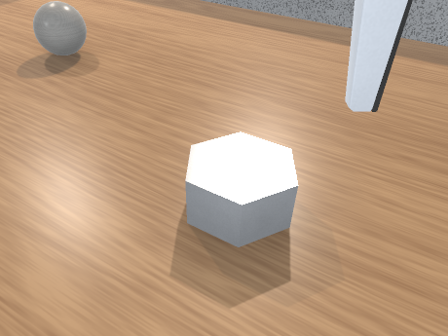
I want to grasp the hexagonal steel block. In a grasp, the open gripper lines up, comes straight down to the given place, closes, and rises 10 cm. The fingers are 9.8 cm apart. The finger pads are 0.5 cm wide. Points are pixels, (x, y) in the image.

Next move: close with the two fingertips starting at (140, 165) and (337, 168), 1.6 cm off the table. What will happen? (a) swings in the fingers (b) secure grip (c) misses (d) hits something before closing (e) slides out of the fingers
b
